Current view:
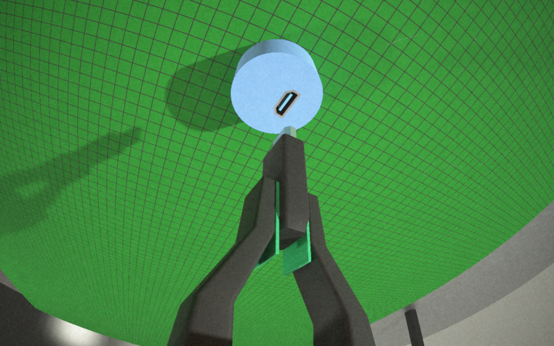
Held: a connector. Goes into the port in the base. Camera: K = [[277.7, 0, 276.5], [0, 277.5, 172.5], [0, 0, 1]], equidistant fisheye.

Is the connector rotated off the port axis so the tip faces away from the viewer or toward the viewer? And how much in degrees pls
Toward, 5.6 deg

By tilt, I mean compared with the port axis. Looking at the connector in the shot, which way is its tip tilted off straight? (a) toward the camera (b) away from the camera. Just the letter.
a
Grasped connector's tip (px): (282, 136)
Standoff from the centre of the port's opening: 26.5 mm
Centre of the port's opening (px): (285, 103)

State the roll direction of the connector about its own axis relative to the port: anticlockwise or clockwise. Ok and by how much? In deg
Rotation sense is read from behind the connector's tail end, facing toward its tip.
Anticlockwise, 2.6 deg

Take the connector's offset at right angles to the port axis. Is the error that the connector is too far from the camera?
Yes
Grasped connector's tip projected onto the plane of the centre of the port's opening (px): (280, 106)

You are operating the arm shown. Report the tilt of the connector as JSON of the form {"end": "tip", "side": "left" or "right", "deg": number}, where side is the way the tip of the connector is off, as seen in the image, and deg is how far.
{"end": "tip", "side": "right", "deg": 2.2}

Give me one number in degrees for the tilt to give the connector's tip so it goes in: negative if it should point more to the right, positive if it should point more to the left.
+2.2°
